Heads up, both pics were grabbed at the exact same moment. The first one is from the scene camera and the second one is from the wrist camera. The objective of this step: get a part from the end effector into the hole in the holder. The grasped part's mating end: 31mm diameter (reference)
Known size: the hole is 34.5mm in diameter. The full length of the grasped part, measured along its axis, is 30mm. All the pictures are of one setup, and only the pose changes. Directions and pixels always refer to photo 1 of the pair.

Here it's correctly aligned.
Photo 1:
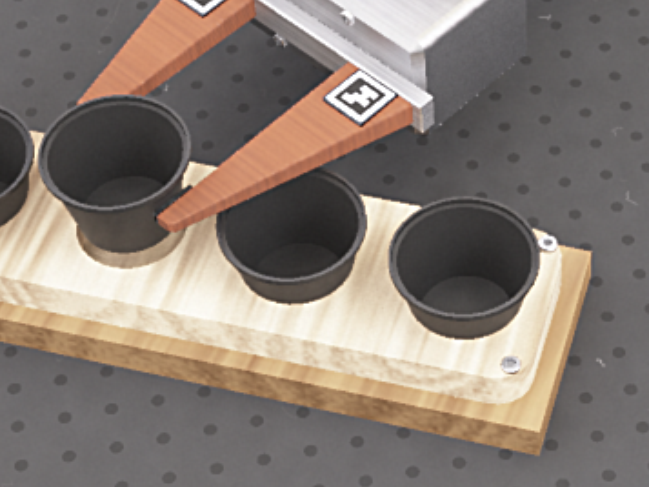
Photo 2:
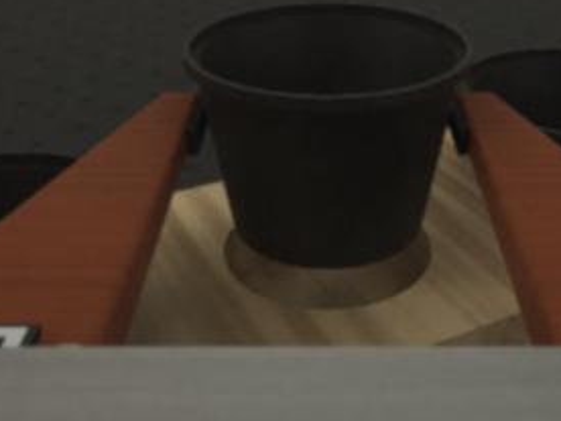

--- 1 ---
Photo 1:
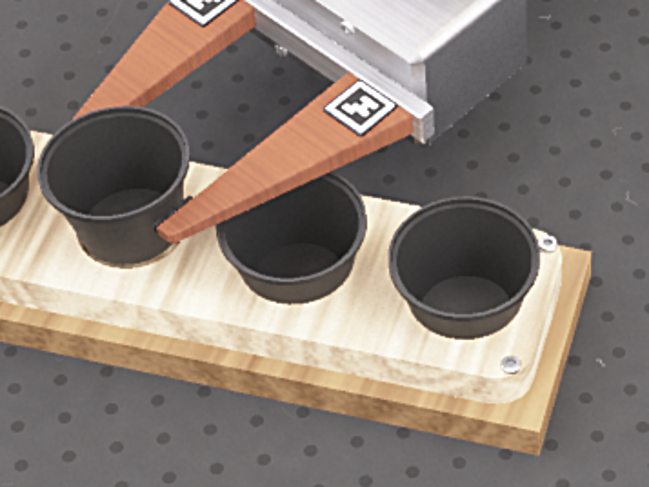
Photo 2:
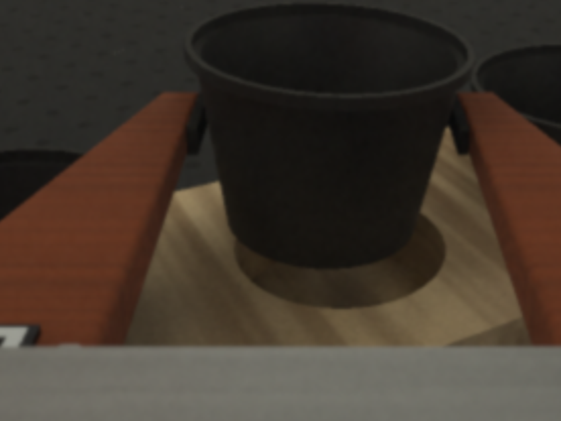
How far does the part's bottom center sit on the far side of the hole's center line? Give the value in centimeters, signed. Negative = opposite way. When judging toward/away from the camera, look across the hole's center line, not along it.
-0.37
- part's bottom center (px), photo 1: [132, 226]

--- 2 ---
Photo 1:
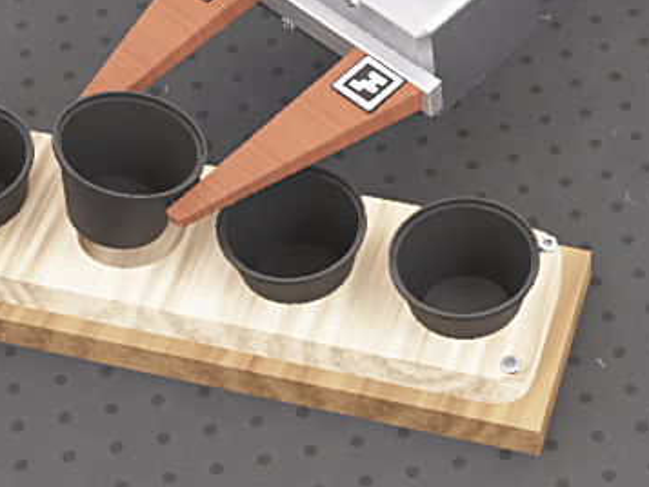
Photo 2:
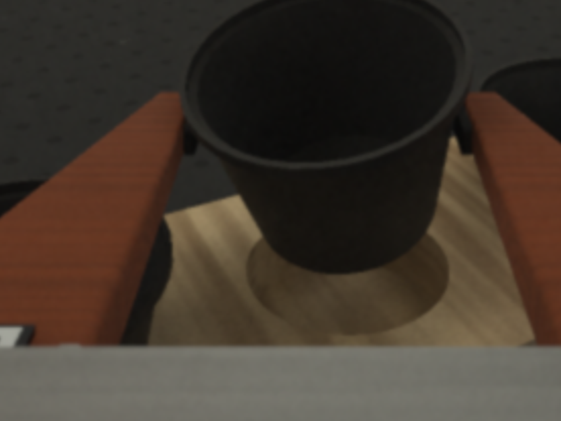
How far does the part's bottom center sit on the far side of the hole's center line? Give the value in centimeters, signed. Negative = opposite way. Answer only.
-0.22
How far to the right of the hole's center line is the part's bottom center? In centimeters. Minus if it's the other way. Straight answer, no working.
-0.33
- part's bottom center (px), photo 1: [117, 212]

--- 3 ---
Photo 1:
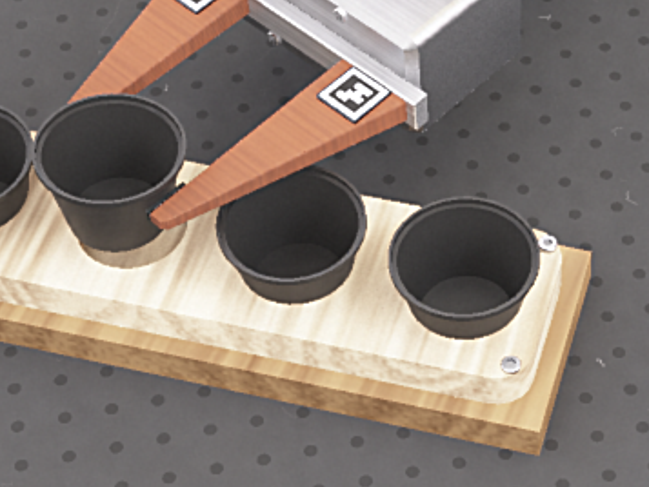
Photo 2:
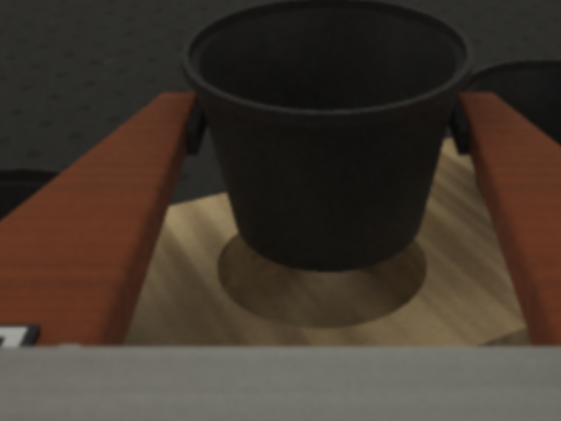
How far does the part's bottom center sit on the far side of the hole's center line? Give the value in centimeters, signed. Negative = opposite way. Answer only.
-0.06
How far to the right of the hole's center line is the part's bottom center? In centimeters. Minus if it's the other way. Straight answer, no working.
-0.30
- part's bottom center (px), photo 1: [119, 214]
